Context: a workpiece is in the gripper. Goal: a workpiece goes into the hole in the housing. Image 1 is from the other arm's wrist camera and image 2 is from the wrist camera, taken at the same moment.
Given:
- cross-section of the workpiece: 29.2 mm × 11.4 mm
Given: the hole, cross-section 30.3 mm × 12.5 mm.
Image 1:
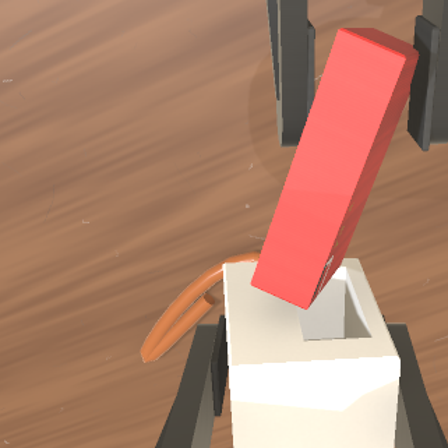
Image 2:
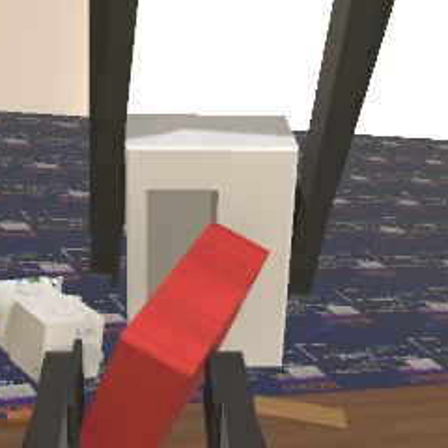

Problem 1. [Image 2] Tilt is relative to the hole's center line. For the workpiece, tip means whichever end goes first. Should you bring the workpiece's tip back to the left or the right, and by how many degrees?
The left, 20°
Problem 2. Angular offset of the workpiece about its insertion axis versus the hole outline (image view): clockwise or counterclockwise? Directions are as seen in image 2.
clockwise
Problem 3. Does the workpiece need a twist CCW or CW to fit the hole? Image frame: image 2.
It needs a 22° twist CCW.
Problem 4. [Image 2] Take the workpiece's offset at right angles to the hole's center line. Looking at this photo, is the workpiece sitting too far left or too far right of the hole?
It's sitting too far right.
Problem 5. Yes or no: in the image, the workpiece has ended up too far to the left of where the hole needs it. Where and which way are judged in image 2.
No
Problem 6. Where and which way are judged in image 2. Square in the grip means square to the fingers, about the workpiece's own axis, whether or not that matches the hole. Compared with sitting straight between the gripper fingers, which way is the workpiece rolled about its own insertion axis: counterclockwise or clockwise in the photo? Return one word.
clockwise
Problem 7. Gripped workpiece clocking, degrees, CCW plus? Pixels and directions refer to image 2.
-22°
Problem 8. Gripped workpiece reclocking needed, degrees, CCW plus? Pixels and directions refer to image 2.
+22°
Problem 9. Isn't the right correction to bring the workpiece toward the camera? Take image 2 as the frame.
Yes
